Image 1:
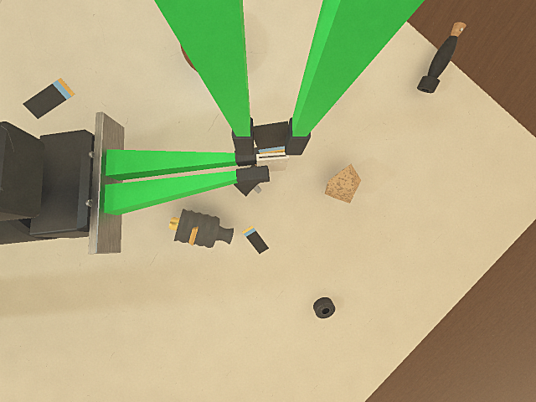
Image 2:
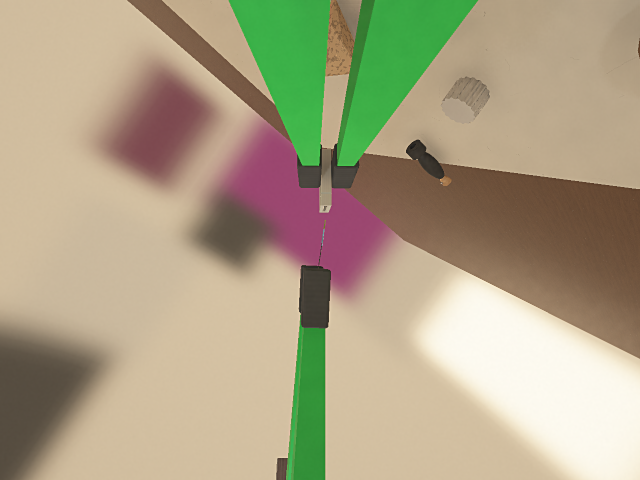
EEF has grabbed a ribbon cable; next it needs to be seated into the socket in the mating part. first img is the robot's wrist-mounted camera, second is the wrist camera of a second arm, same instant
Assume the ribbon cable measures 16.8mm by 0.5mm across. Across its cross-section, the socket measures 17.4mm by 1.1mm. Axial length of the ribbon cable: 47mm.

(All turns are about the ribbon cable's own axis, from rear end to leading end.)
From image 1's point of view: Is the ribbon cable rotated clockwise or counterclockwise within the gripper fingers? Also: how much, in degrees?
Counterclockwise, 7 degrees
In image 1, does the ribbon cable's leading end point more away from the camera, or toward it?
Away
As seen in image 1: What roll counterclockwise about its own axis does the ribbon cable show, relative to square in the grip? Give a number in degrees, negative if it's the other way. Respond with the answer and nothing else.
7
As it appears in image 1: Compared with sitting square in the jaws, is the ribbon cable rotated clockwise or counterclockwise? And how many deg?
Counterclockwise, 7 degrees
